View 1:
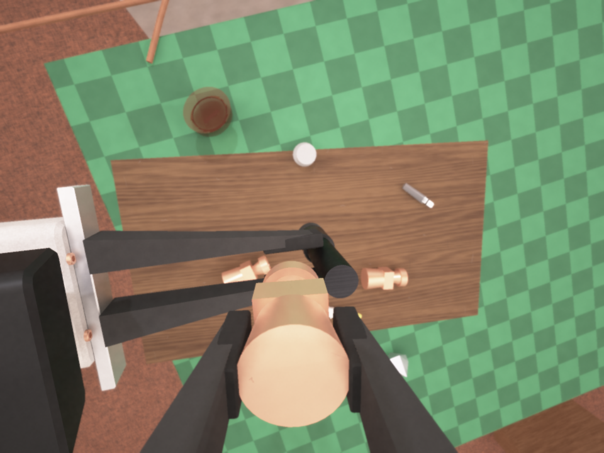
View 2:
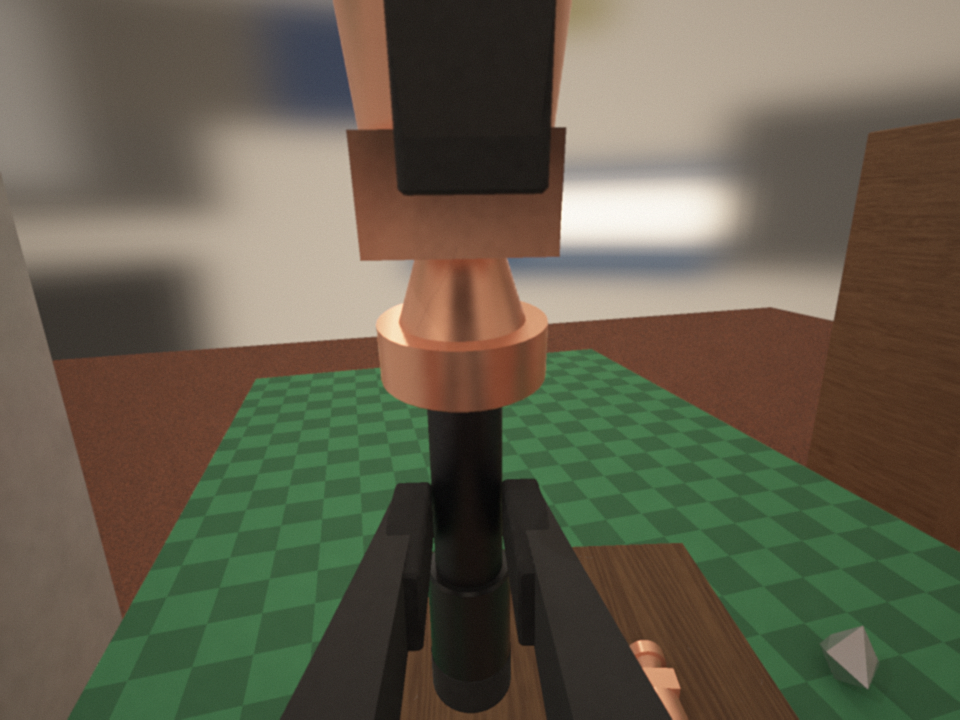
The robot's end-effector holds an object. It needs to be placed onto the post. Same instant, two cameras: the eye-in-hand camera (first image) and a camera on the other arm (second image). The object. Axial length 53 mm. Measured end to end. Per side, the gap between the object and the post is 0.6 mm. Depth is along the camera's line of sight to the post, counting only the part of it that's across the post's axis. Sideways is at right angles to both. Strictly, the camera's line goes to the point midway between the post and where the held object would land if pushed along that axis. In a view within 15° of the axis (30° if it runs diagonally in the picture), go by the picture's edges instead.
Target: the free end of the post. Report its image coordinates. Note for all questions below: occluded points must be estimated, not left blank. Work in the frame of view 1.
(341, 281)
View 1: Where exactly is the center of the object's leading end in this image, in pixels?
(291, 288)
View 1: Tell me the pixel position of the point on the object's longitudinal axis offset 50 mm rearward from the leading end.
(293, 368)
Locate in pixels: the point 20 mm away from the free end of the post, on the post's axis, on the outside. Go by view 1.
(355, 302)
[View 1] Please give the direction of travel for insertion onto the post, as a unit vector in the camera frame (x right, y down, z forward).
[-0.12, -0.19, 0.97]
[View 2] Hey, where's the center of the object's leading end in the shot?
(463, 373)
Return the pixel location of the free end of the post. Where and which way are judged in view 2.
(462, 338)
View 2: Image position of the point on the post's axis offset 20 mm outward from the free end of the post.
(459, 226)
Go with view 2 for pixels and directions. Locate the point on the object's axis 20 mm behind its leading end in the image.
(459, 231)
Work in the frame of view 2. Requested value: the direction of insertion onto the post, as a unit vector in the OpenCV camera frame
[0.01, 0.94, 0.33]
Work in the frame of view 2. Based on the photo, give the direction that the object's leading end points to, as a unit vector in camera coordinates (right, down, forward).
[0.01, 0.91, 0.40]
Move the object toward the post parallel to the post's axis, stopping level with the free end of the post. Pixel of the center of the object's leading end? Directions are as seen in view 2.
(464, 380)
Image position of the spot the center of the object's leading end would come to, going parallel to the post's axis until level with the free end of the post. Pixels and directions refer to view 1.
(291, 287)
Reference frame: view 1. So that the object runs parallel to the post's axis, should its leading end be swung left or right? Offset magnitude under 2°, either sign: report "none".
left
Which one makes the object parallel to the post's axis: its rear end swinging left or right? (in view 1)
right
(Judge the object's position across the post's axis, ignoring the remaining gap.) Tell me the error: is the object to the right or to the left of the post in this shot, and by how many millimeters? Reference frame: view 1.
To the left, 19.5 millimeters
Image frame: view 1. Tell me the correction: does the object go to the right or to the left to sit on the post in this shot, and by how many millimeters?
To the right, 19.5 millimeters
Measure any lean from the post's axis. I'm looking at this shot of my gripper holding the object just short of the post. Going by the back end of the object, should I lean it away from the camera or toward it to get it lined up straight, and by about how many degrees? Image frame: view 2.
Away from the camera, 5°
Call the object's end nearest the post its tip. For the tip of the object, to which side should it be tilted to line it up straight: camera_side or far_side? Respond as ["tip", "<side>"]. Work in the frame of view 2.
["tip", "camera_side"]
